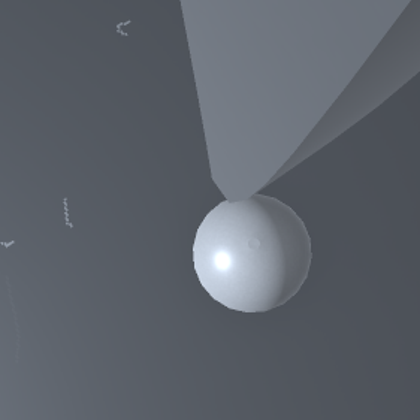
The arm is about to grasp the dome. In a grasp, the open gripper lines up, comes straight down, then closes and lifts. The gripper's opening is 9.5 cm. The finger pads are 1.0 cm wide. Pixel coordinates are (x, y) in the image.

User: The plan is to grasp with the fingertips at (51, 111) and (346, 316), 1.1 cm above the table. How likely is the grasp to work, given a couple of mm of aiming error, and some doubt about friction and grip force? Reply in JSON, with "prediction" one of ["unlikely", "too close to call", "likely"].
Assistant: {"prediction": "too close to call"}
